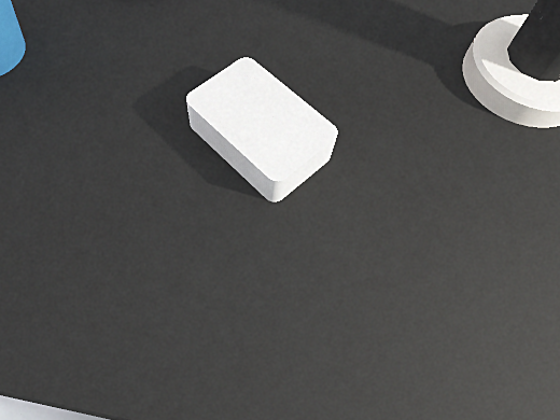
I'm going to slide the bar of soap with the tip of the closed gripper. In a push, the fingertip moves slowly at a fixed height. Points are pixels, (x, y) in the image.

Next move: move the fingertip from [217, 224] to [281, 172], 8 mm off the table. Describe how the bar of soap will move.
It slides, and turns counterclockwise by about 25° (seen from above).
